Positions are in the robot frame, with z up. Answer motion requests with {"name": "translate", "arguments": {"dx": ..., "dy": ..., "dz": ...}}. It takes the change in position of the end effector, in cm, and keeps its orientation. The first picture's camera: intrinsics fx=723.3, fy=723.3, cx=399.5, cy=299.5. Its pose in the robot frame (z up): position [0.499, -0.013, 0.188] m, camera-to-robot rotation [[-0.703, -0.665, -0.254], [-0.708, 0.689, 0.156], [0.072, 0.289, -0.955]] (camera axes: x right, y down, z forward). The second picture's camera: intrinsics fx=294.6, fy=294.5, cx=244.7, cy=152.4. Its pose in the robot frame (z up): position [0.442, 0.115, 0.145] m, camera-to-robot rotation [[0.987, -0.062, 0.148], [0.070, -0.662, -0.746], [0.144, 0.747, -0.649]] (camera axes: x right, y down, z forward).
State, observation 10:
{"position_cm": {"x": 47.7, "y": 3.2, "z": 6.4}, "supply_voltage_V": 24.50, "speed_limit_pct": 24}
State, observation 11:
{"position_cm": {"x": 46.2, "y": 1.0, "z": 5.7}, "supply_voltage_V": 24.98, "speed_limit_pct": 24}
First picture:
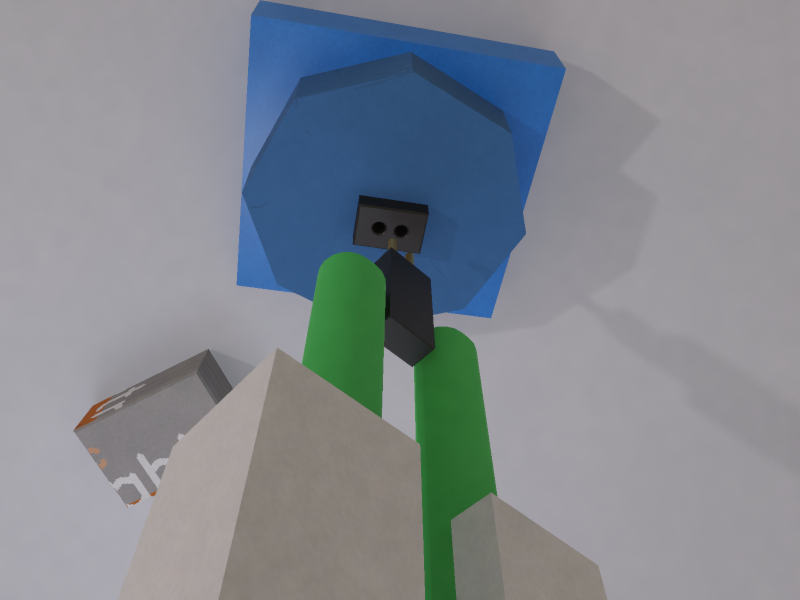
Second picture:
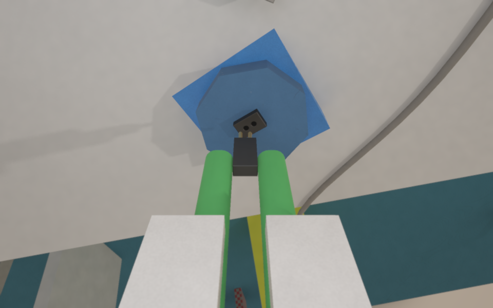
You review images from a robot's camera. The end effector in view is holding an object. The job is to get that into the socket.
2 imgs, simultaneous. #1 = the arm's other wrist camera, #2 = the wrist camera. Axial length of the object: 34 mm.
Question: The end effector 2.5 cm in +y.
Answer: {"name": "translate", "arguments": {"dx": 0.0, "dy": 2.5, "dz": 0.0}}
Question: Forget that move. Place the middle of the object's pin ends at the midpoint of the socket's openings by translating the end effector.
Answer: {"name": "translate", "arguments": {"dx": 0.4, "dy": -0.1, "dz": -0.6}}
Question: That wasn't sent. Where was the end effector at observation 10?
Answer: {"x": 47.7, "y": 3.2, "z": 6.4}
